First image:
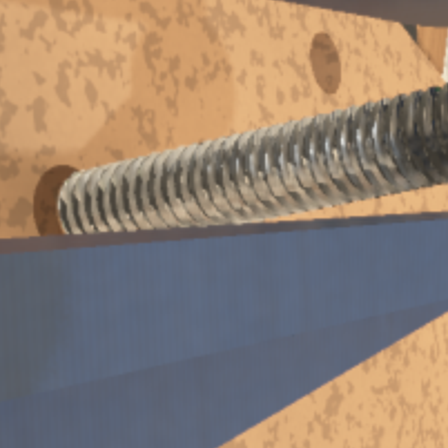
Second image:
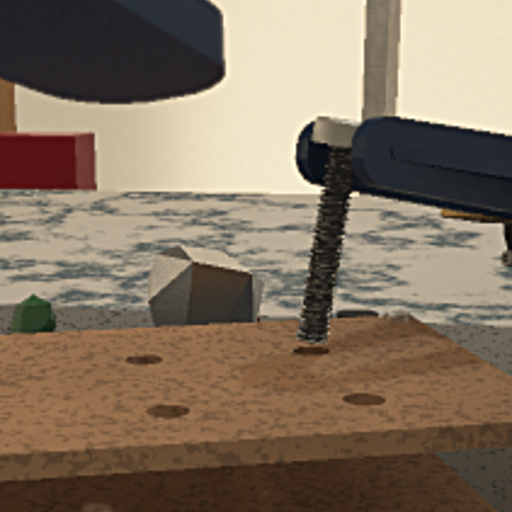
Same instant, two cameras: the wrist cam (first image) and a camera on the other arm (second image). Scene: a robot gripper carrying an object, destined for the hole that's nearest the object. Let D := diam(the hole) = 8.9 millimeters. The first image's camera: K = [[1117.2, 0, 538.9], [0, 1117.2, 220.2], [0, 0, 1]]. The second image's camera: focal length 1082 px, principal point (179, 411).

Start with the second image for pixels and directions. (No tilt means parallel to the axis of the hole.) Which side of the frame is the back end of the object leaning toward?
Right
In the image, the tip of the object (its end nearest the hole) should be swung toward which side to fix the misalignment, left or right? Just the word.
right
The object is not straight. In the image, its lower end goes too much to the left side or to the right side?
left
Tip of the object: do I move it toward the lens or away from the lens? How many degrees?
Away from the lens, 2°
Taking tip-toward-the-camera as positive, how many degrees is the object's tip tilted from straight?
2 degrees
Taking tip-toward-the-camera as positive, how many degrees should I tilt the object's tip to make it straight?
-2 degrees
